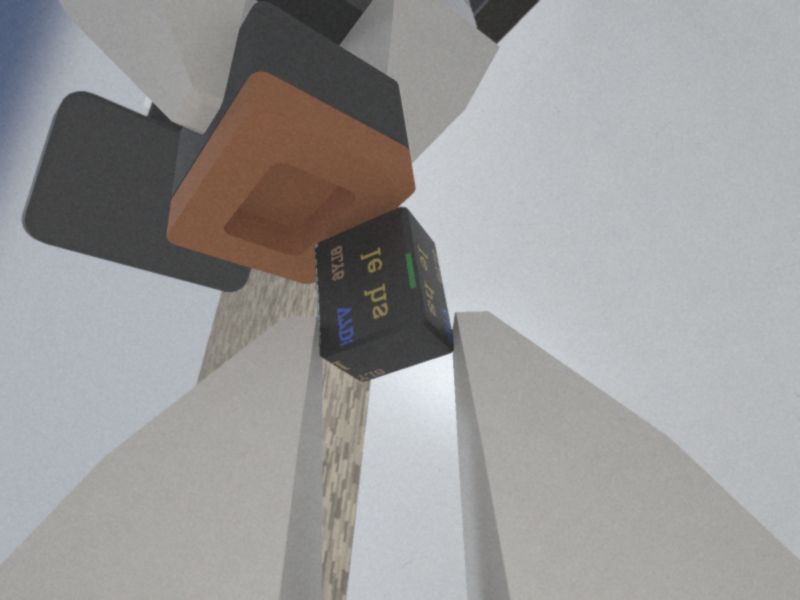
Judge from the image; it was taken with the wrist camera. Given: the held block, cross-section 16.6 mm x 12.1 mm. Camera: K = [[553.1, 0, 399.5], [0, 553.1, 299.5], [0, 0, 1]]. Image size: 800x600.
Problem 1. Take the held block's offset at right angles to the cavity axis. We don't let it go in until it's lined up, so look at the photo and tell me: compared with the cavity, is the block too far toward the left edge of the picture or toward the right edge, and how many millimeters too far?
Toward the right edge, 13.3 mm
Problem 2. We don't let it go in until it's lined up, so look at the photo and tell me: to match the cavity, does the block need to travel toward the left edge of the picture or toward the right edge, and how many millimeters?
Toward the left edge, 13.3 mm
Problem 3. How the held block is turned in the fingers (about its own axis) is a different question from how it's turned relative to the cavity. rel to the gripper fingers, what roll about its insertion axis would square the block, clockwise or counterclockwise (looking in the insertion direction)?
clockwise
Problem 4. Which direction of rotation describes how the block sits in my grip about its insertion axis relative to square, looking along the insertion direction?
Counterclockwise
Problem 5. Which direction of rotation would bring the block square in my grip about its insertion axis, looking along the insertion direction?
Clockwise
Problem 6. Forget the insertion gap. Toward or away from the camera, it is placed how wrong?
Too far away from the camera
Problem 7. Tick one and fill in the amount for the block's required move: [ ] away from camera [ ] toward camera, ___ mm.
Toward camera, 5.3 mm
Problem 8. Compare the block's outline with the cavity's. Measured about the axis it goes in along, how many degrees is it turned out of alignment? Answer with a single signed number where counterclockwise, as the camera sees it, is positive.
-24 degrees
